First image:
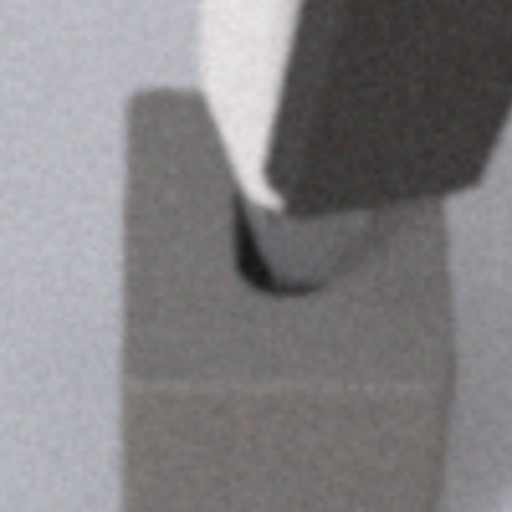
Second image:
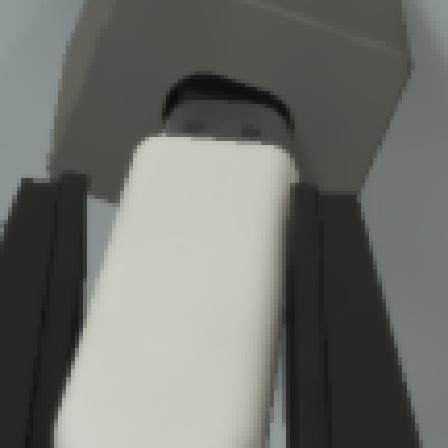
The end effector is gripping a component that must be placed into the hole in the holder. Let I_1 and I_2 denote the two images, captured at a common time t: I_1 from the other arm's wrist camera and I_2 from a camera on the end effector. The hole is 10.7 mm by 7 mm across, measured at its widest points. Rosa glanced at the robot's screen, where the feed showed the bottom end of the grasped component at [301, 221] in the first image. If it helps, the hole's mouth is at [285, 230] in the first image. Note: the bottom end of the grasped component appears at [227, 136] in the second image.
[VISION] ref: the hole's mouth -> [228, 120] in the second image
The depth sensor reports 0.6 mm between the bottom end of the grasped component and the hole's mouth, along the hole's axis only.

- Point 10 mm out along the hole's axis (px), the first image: [291, 130]
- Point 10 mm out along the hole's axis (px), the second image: [227, 183]
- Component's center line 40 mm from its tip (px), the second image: [168, 421]
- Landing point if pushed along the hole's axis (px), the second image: [227, 132]
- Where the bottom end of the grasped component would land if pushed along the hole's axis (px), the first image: [300, 227]

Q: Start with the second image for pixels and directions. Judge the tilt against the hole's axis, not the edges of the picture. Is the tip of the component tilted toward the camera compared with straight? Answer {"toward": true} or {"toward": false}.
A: {"toward": false}

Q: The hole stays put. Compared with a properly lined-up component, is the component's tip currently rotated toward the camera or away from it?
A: The tip is rotated 2° away from the camera.

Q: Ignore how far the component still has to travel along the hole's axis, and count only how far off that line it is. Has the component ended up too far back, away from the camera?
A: Yes

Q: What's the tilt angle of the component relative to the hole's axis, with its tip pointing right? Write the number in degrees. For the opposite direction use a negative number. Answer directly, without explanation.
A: 5

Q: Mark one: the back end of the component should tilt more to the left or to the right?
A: right

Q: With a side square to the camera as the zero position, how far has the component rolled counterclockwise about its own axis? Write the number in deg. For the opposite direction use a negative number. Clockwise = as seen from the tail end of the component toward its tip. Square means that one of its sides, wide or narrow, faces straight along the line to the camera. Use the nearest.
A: 8

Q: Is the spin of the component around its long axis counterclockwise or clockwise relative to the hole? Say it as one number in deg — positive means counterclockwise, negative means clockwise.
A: 18

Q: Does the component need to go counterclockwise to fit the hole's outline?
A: No
